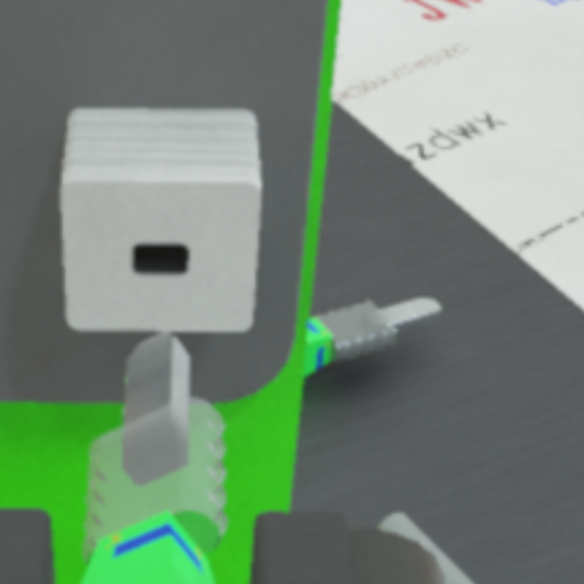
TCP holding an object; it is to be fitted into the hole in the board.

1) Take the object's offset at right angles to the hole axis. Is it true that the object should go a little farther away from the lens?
Yes

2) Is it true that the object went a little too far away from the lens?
No

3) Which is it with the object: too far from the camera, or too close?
Too close to the camera, 5.5 mm.

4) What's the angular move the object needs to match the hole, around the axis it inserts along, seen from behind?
31.3 degrees clockwise
